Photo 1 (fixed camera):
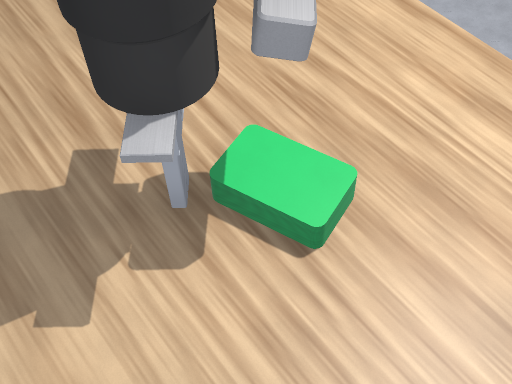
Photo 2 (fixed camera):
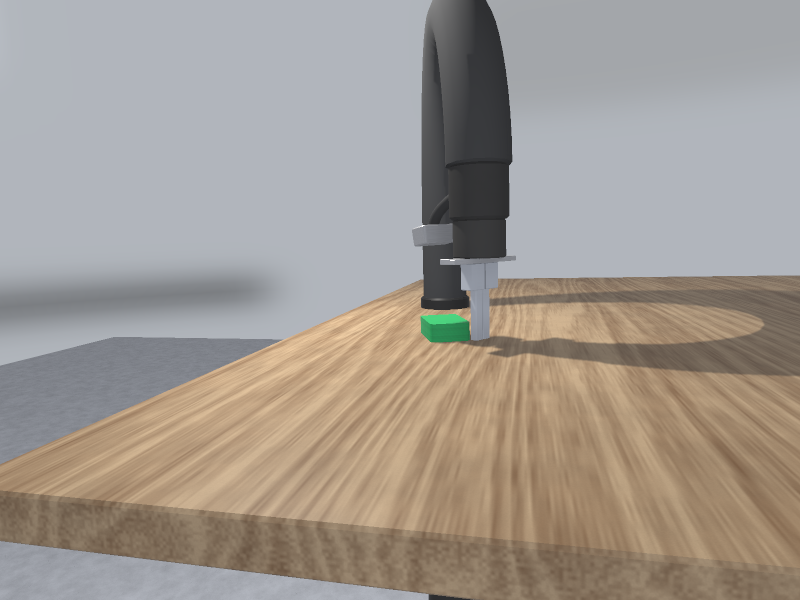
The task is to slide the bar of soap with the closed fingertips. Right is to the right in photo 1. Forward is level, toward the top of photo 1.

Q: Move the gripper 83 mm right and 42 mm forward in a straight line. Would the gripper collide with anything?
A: Yes
